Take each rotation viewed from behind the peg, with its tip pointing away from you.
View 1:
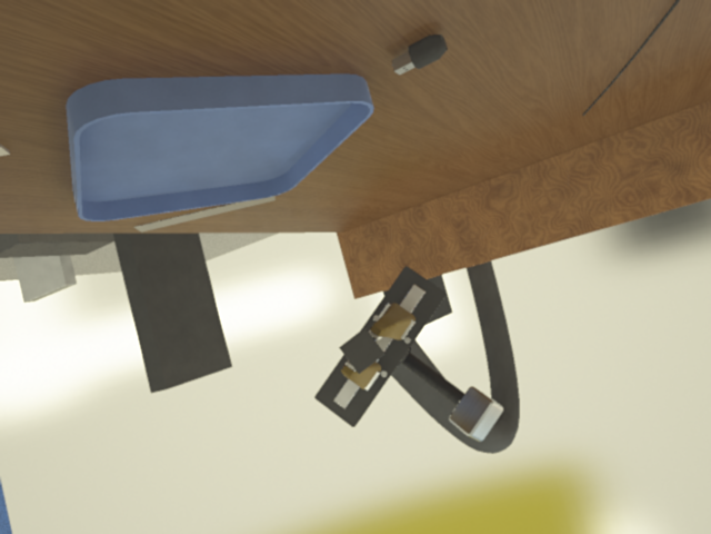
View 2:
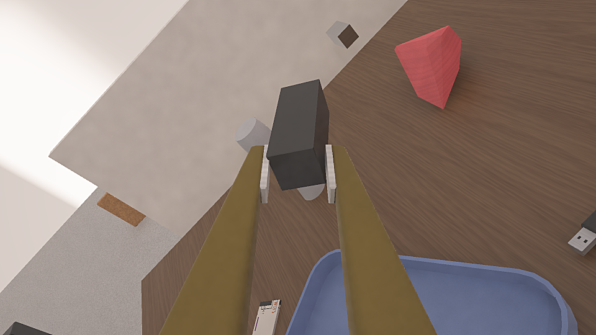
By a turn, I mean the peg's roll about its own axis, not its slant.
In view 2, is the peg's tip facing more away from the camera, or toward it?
away

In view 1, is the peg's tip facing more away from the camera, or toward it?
toward

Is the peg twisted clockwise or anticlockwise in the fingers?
anticlockwise
